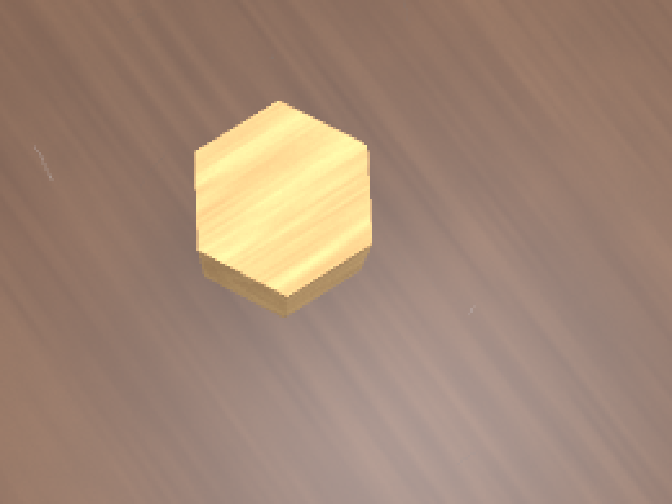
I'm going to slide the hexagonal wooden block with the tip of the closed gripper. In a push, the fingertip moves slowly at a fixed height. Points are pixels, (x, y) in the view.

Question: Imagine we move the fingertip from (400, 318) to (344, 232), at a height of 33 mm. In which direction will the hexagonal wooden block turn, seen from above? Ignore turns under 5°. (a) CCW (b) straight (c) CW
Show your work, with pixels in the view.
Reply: In the view, it goes mostly up.
The center of mass is at (281, 214). Projected to the push's height, it's at (282, 204).
The push's line passes right of the center of mass.
Pushing up, right of the center of mass, turns it counterclockwise.
Answer: a
